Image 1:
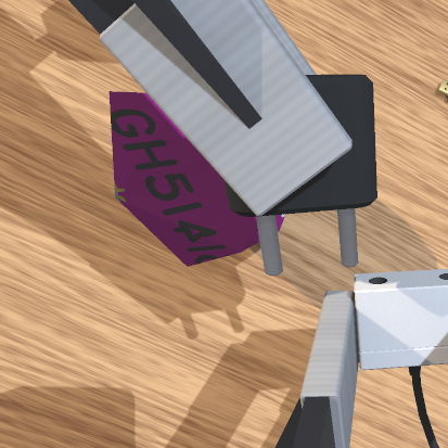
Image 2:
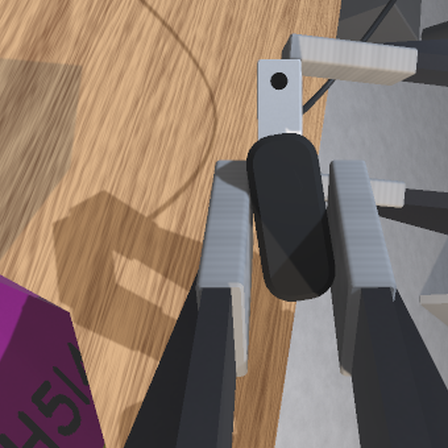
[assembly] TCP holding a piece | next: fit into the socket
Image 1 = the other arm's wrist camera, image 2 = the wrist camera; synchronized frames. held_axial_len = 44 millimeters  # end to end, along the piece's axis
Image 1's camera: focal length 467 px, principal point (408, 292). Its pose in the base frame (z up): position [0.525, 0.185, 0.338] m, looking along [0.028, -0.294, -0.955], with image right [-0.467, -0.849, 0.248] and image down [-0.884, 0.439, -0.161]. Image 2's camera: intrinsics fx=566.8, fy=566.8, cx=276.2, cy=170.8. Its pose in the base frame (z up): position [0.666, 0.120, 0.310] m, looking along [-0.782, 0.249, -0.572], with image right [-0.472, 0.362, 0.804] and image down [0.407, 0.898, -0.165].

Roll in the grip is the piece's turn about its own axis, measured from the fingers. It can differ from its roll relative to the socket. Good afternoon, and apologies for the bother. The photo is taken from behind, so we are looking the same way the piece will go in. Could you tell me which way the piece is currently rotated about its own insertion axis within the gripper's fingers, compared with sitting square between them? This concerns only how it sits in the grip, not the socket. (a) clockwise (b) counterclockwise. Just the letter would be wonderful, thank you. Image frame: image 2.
b
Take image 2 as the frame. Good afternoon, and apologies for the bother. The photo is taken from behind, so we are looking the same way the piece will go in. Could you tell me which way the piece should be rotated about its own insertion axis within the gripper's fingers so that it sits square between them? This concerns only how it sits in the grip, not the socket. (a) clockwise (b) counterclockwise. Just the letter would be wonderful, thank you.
a
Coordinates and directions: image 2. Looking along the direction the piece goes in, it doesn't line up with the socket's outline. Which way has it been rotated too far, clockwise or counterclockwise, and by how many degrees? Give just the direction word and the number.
counterclockwise 9
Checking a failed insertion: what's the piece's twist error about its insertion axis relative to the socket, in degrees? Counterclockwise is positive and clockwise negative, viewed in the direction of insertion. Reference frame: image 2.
9°
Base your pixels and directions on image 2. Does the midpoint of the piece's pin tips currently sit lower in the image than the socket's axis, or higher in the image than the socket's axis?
Lower
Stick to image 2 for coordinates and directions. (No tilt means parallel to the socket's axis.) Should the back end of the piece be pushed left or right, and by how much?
Left, 4°
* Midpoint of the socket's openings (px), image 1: (413, 278)
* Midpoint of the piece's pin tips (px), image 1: (312, 268)
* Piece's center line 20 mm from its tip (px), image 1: (304, 190)
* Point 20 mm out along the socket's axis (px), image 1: (412, 204)
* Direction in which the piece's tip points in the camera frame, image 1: [0.01, 0.89, 0.45]
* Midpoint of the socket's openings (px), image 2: (279, 114)
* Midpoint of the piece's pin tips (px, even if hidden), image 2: (286, 205)
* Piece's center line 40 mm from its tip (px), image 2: (290, 216)
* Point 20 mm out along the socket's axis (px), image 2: (274, 106)
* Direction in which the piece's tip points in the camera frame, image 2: [0.00, 0.01, 1.00]
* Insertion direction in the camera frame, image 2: [0.06, 0.00, 1.00]
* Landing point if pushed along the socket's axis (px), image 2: (287, 204)
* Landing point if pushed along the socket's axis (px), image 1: (314, 287)
